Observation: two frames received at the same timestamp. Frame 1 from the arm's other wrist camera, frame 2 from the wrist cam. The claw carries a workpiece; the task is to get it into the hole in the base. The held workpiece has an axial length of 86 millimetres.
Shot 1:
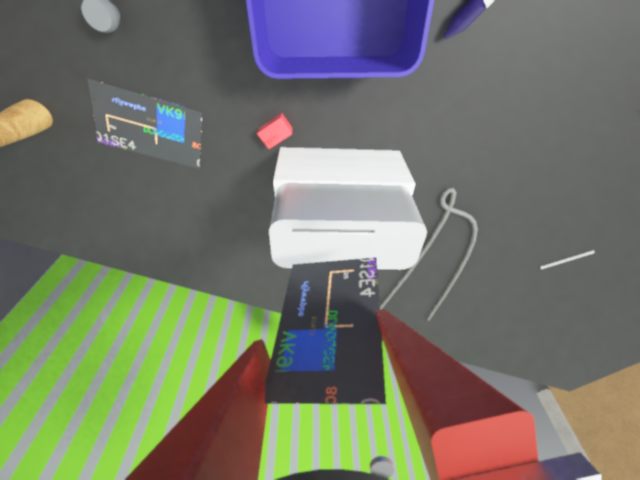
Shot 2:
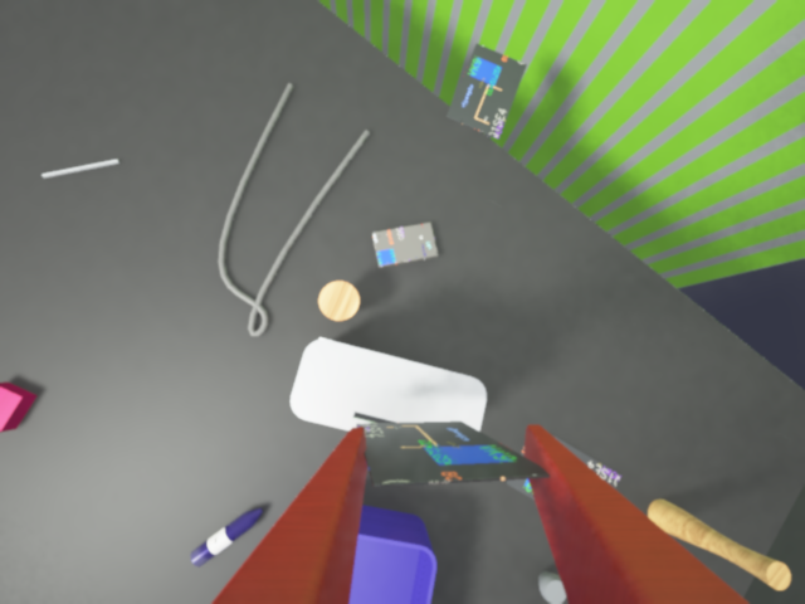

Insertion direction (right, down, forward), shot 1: [-0.02, -0.66, 0.75]
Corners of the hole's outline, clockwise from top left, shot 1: (291, 228), (374, 230), (374, 233), (291, 232)
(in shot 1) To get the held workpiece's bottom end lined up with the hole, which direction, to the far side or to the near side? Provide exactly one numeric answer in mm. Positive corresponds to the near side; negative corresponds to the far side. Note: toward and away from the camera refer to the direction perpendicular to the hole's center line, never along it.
5.7
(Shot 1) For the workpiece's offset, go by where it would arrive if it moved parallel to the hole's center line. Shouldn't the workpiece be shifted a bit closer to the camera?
Yes
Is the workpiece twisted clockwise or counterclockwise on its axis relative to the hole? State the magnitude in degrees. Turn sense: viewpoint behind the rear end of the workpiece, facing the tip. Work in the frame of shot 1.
Counterclockwise, 14 degrees
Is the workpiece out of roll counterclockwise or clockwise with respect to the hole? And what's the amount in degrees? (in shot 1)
Counterclockwise, 14 degrees
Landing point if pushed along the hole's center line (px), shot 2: (406, 416)
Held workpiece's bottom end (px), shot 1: (333, 260)
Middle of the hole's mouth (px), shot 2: (403, 426)
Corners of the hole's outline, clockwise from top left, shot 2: (354, 411), (451, 436), (450, 441), (353, 417)
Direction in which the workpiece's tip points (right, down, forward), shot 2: [-0.19, 0.11, 0.98]
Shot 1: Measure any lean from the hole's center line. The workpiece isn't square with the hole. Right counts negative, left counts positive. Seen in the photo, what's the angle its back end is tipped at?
6°
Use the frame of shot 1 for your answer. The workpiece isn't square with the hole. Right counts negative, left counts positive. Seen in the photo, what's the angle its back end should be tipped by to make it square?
-6°
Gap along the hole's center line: 22.4 mm
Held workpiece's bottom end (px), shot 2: (409, 423)
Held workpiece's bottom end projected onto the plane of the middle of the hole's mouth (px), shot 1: (332, 237)
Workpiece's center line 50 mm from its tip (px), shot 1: (327, 329)
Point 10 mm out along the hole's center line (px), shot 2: (404, 429)
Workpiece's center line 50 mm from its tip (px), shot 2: (435, 448)
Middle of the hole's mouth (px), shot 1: (333, 231)
